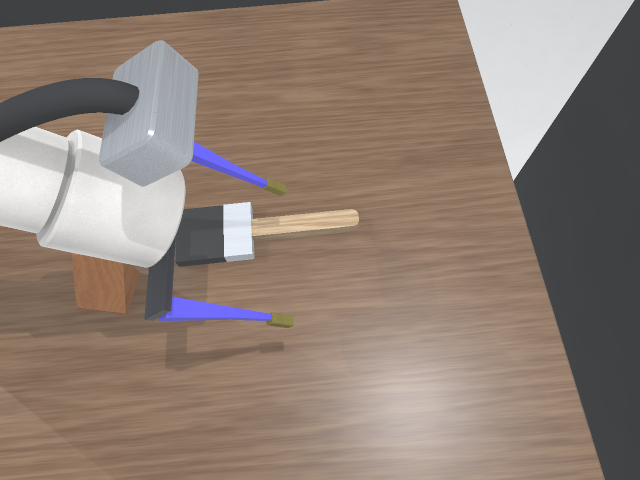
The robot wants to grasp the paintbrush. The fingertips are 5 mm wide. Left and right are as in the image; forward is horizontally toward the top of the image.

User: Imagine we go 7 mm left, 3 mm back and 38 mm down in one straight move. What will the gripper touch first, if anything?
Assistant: Nothing
